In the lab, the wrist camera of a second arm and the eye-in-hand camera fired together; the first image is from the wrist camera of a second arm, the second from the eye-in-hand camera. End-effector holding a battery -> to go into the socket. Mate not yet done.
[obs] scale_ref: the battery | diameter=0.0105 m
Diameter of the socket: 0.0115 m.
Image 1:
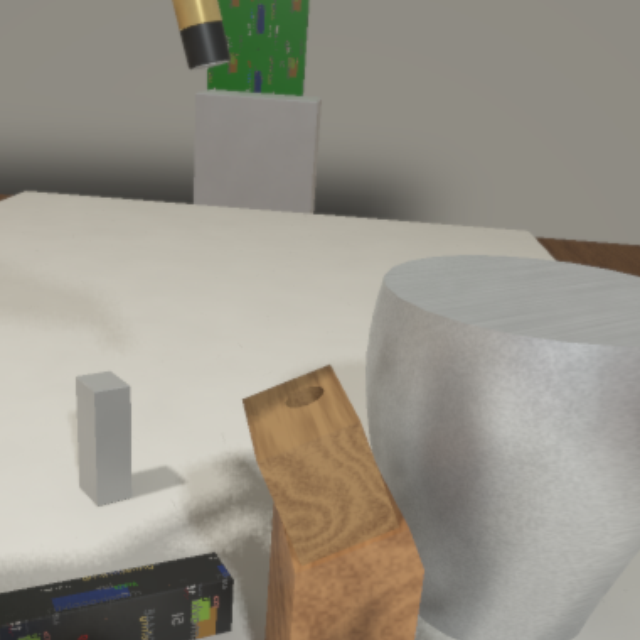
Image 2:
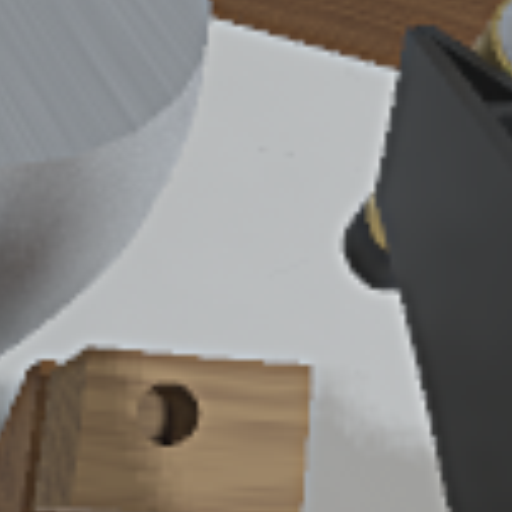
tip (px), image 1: (210, 65)
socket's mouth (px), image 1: (304, 396)
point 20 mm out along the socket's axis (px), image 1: (280, 334)
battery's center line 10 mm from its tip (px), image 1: (199, 21)
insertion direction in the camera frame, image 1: [0.34, 0.84, 0.42]
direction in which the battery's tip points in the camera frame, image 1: [0.22, 0.92, 0.32]
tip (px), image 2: (385, 249)
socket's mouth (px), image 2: (168, 413)
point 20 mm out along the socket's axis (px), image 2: (203, 400)
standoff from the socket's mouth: 0.0901 m
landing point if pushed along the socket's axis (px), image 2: (163, 368)
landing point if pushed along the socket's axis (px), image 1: (329, 384)

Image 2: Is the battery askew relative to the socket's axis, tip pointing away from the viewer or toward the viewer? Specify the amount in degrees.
1° away

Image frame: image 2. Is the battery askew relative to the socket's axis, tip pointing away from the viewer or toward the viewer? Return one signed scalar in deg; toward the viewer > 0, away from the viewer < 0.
-1

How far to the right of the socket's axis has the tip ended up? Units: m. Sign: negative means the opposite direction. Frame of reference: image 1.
0.0079

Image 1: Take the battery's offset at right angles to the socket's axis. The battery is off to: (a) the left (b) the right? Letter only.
b
